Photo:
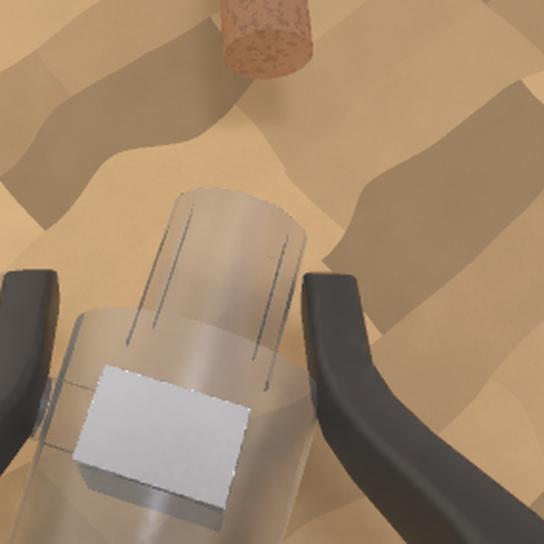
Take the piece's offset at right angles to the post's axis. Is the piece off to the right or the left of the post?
It's off to the left.

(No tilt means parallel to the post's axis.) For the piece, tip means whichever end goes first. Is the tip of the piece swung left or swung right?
It's swung right.

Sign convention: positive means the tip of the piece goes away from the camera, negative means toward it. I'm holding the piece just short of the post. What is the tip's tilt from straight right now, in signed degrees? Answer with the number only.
5

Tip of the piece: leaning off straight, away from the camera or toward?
Away

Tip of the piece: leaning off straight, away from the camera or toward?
Away
